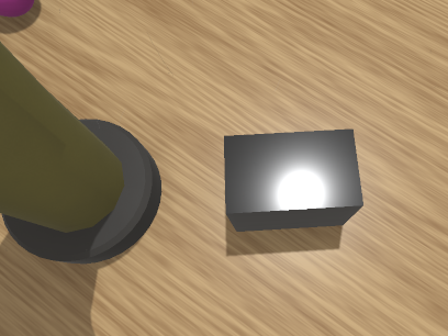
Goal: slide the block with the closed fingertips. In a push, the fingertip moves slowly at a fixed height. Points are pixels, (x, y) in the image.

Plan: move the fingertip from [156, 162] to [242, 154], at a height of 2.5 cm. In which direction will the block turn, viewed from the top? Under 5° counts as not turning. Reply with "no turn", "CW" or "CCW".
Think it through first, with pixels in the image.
In the image, it goes mostly right.
The center of mass is at [289, 185].
The push's line passes above the center of mass.
Pushing right, above the center of mass, turns it clockwise.
Answer: CW
